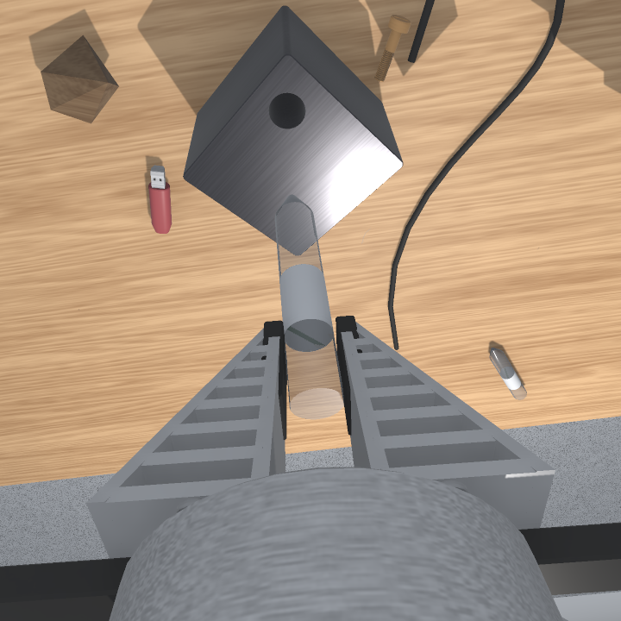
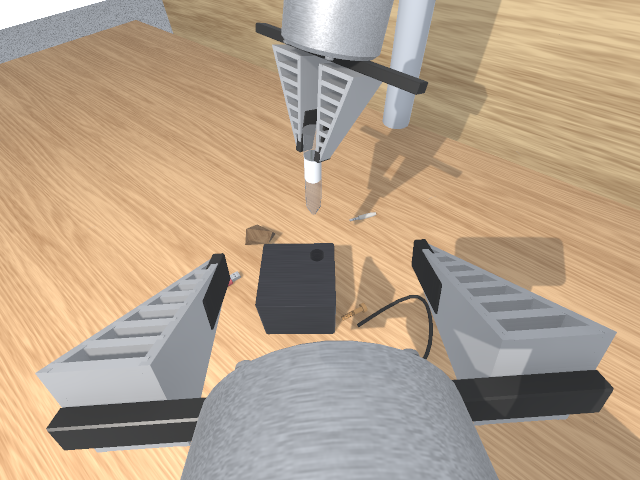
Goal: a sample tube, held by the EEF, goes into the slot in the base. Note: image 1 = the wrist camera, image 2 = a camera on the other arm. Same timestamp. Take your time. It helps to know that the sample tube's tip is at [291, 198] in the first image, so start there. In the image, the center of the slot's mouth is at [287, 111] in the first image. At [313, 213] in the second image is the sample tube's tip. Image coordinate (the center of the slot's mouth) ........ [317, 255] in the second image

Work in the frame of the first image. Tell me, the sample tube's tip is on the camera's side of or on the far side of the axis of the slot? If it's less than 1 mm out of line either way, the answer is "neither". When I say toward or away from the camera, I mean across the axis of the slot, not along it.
Far side
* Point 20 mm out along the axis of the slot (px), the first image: [288, 132]
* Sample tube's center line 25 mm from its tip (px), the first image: [297, 241]
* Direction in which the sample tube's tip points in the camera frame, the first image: [-0.09, -0.72, 0.69]
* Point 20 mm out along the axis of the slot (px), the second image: [316, 243]
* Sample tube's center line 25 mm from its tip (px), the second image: [313, 194]
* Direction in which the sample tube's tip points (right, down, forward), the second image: [0.00, 0.59, 0.81]
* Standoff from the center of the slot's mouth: 67.2 mm
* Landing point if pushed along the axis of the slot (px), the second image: [315, 256]
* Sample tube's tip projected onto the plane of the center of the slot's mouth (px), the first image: [287, 115]
